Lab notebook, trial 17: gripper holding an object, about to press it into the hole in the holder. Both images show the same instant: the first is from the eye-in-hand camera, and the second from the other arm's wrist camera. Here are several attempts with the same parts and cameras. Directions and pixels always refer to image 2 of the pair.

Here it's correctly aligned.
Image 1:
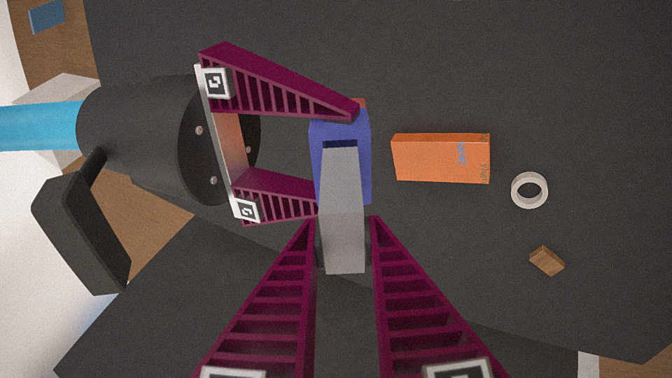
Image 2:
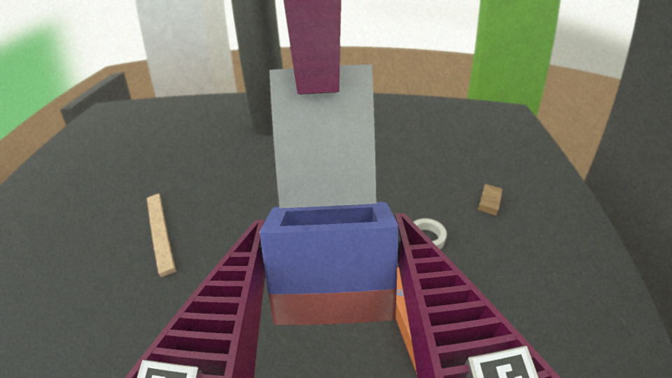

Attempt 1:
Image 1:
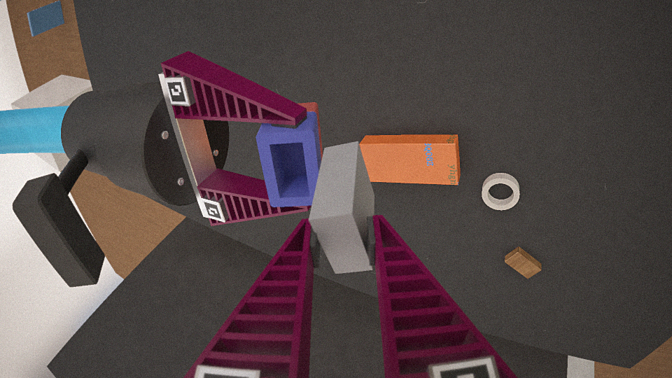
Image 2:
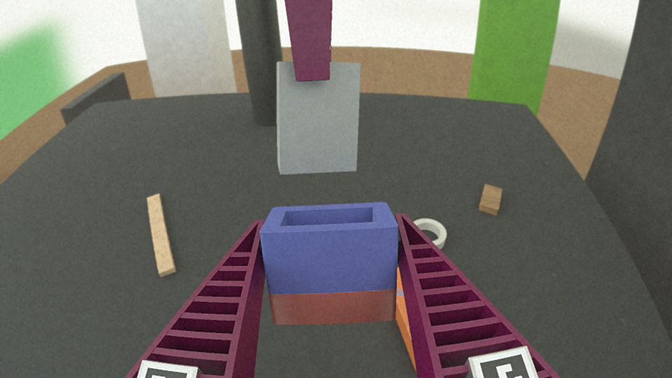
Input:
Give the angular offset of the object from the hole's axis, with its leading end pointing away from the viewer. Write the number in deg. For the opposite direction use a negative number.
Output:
6

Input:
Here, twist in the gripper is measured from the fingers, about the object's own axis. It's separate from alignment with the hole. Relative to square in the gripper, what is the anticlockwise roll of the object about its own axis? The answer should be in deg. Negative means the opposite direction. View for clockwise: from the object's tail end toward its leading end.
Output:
13

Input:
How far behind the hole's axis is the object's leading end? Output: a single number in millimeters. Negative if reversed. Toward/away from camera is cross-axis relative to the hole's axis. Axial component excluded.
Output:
31

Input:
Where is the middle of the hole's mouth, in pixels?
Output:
(328, 216)

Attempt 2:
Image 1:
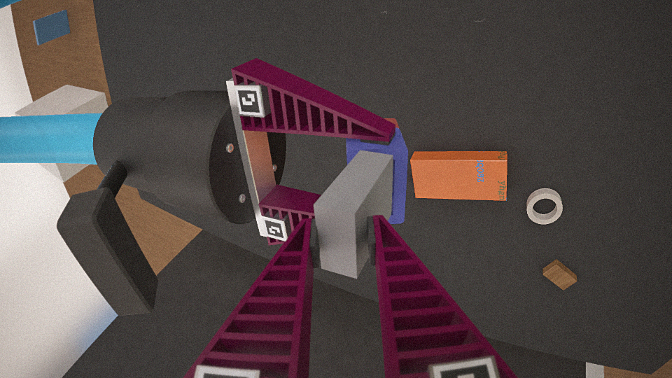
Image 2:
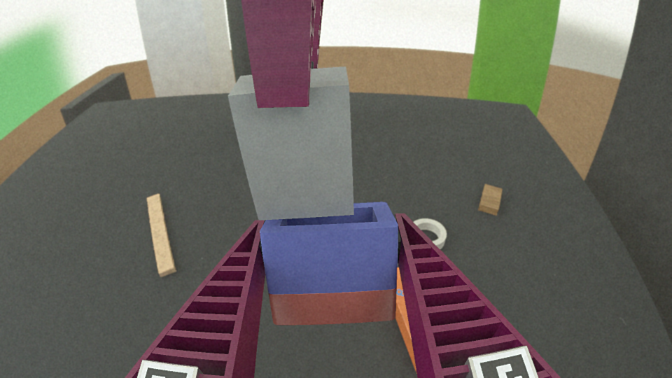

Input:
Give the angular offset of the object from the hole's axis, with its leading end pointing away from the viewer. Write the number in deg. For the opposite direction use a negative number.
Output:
24

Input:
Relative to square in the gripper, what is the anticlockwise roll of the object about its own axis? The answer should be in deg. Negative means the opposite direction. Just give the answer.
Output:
0

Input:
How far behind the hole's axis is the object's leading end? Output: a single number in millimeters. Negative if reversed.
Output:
-1

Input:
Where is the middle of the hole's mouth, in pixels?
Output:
(328, 216)

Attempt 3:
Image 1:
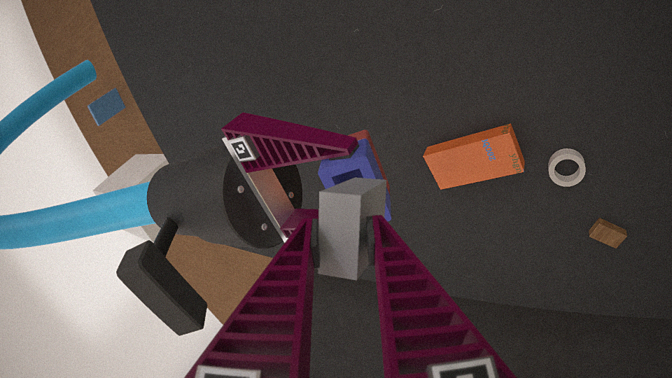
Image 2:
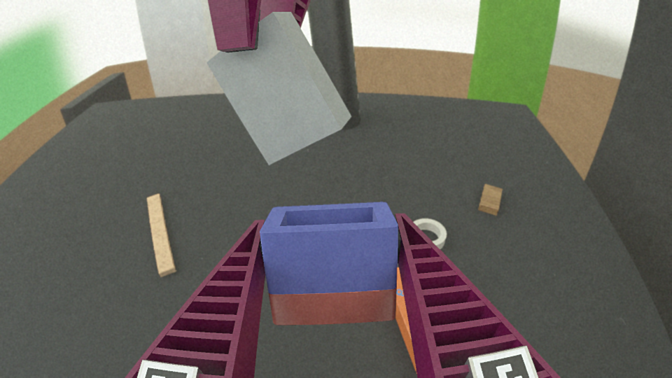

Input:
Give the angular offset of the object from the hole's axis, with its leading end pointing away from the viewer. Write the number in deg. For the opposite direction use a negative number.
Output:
4

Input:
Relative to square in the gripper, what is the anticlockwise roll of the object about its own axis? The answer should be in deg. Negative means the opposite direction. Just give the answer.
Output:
-5

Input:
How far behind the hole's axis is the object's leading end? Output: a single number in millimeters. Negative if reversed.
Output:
11

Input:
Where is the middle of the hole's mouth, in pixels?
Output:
(328, 216)

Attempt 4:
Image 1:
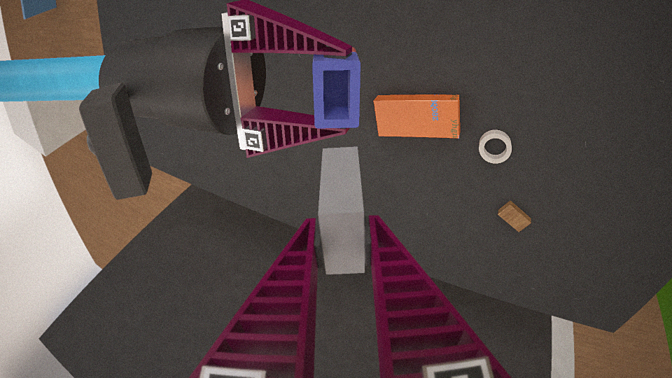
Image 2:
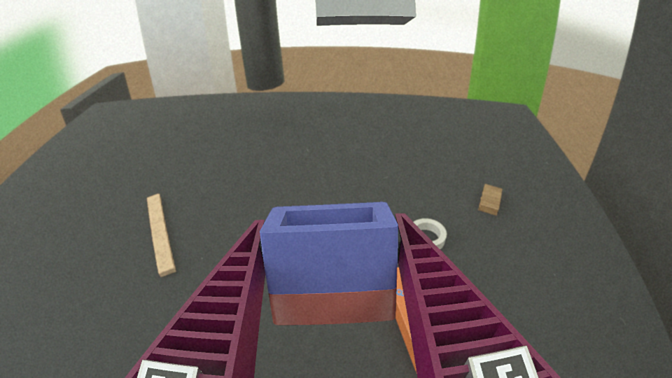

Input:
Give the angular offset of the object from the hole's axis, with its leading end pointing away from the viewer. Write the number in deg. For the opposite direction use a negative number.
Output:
2

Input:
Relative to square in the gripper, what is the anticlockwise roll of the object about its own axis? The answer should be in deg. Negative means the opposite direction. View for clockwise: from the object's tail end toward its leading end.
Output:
0

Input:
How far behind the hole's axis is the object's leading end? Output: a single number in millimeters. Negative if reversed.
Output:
1

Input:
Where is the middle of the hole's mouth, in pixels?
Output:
(328, 216)

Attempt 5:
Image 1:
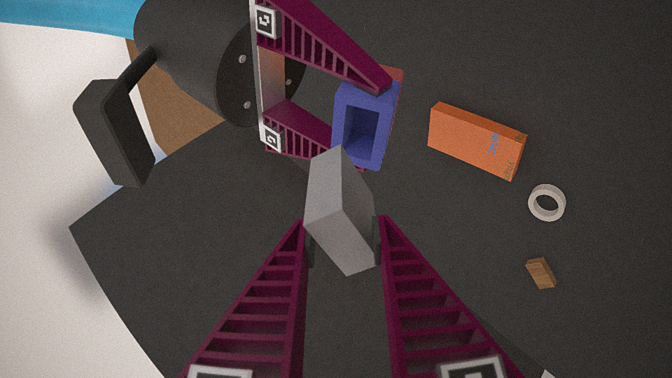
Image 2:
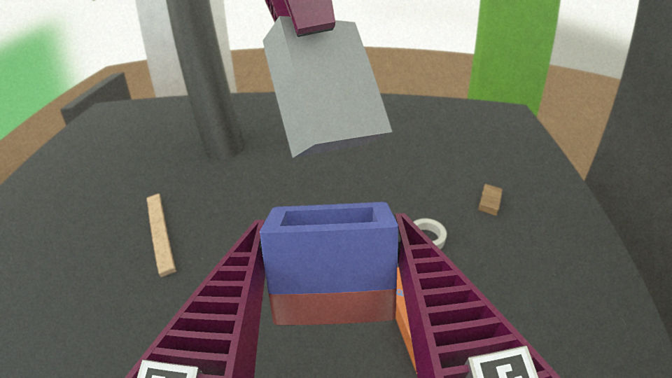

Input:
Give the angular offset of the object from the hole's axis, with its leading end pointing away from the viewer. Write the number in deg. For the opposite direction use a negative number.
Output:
-16

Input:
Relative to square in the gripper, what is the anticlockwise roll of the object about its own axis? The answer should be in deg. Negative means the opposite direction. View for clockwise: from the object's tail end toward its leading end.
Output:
26

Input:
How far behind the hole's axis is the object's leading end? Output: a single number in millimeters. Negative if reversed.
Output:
-1

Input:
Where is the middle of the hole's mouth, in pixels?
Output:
(328, 216)
